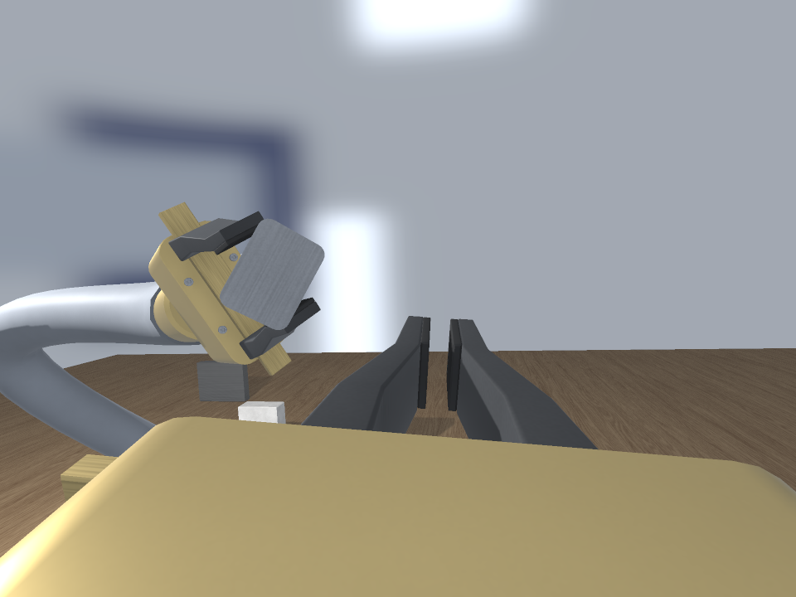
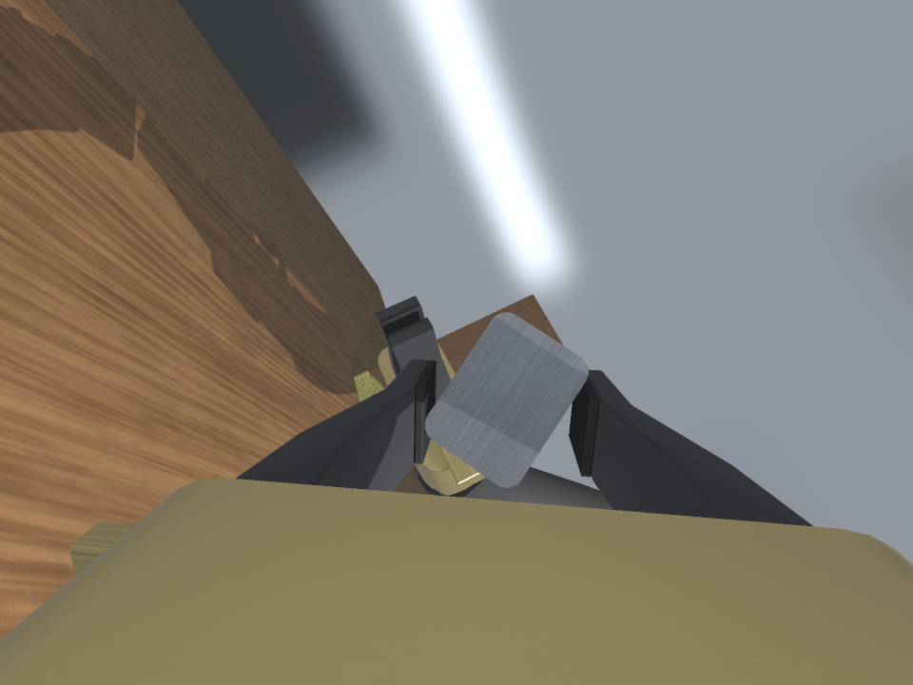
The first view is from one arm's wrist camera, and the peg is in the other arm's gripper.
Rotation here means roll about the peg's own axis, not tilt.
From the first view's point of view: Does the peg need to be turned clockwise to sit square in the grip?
yes
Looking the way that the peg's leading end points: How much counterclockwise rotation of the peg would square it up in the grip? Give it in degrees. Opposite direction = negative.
+30
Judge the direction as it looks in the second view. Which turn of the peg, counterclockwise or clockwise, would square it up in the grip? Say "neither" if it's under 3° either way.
counterclockwise
